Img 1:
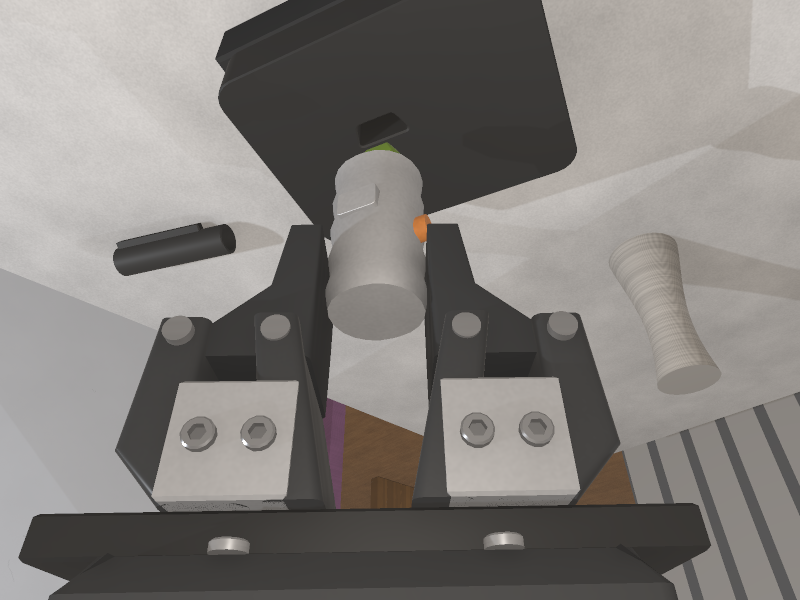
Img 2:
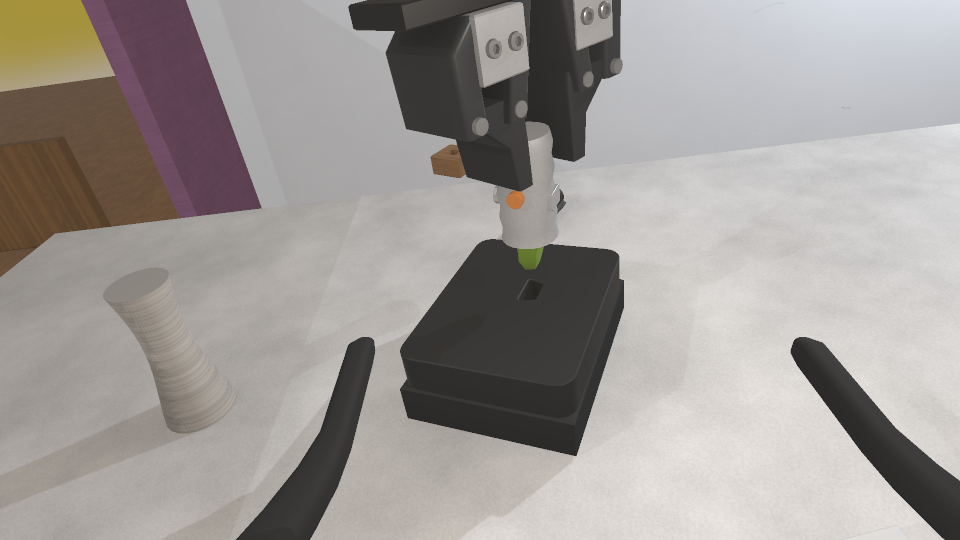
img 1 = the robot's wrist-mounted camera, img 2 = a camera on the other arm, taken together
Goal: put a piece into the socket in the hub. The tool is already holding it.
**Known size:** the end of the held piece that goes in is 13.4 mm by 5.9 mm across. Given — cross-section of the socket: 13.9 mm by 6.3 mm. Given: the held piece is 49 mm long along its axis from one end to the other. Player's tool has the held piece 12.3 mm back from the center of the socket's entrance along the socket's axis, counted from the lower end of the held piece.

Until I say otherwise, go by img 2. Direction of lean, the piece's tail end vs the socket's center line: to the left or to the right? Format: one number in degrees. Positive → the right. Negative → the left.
0
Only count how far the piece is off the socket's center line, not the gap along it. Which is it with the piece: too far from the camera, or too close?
Too close to the camera, 1.7 mm.
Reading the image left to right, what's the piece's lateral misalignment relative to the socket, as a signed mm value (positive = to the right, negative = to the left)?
+1.5 mm
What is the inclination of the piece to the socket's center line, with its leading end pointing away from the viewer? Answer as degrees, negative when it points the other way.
0
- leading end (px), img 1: (379, 151)
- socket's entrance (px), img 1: (379, 129)
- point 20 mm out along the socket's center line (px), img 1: (378, 180)
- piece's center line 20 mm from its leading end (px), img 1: (378, 208)
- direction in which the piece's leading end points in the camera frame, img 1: [-0.02, -0.79, 0.61]
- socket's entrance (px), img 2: (531, 289)
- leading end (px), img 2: (533, 263)
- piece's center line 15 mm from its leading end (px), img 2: (529, 227)
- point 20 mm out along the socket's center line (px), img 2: (526, 243)
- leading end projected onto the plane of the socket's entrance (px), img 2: (535, 292)
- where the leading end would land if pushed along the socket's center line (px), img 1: (380, 121)
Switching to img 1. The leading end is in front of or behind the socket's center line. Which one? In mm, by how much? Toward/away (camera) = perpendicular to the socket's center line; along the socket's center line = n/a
2.3 mm in front
